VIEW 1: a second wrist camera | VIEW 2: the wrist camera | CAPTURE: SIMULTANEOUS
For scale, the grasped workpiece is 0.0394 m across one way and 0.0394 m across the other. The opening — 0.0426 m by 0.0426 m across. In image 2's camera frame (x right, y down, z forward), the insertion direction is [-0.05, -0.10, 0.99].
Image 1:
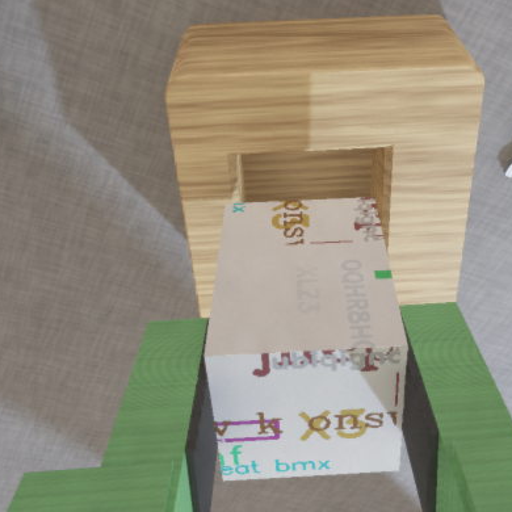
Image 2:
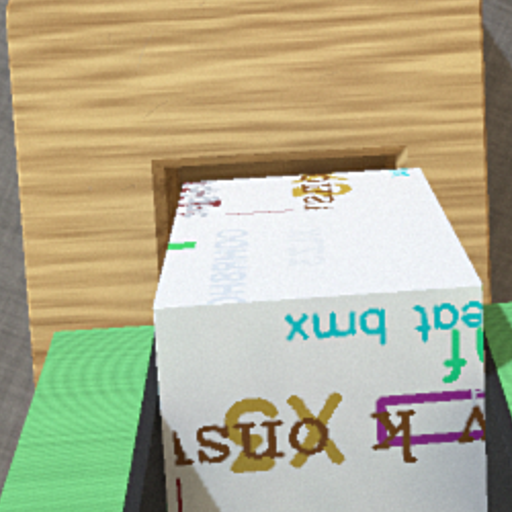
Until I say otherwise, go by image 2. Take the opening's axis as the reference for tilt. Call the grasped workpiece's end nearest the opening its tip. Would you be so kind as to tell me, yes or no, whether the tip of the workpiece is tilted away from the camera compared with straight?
No
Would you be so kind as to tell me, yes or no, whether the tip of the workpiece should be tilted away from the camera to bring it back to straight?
Yes
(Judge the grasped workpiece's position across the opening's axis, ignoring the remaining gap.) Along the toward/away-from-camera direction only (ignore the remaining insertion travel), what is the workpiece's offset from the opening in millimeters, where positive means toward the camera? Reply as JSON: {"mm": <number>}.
{"mm": 3.3}
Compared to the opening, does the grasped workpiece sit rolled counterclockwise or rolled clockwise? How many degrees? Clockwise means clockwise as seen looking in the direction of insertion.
0°
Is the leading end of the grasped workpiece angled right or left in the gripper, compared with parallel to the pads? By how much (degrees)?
1° left
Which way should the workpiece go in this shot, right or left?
It should go left.
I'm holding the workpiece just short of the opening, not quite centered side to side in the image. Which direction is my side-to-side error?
Rightward.
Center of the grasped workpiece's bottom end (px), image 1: [302, 258]
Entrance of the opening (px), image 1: [312, 214]
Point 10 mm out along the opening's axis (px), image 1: [314, 236]
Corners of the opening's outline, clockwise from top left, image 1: [234, 158], [386, 150], [381, 264], [246, 272]
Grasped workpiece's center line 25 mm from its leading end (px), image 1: [305, 325]
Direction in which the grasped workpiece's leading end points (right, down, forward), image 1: [-0.05, -0.48, 0.88]
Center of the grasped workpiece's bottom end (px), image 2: [308, 287]
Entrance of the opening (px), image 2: [286, 276]
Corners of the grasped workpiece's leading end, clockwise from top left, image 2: [184, 182], [419, 167], [426, 388], [198, 405]
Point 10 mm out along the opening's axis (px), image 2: [286, 296]
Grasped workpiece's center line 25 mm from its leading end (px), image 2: [315, 354]
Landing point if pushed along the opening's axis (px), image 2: [306, 258]
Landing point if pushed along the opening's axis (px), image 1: [300, 224]
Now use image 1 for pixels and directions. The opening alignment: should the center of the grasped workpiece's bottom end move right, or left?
Right
